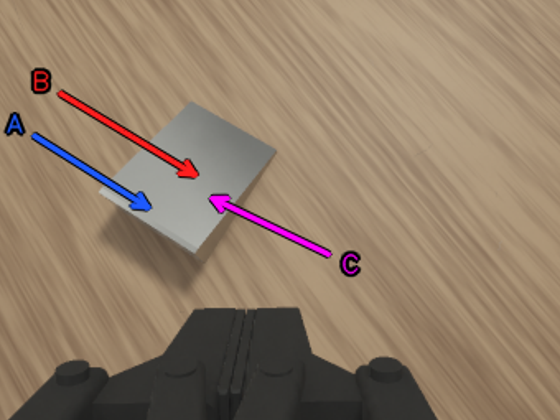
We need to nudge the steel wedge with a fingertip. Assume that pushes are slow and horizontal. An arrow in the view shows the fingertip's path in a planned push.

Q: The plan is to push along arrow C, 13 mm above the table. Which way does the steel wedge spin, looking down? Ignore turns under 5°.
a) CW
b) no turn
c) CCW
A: b
